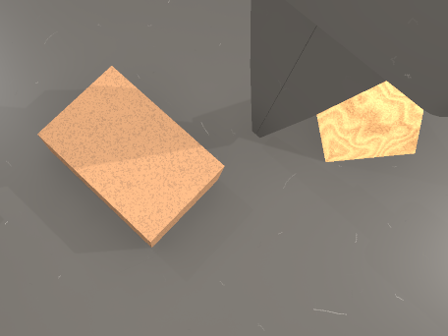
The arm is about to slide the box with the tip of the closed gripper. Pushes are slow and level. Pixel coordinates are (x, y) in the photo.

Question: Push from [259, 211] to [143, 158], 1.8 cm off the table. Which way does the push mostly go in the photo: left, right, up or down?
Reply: left

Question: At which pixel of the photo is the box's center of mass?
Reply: [132, 158]

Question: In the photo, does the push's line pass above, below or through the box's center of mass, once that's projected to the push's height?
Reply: Through it

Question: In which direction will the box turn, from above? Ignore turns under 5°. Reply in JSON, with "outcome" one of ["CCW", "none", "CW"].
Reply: {"outcome": "none"}
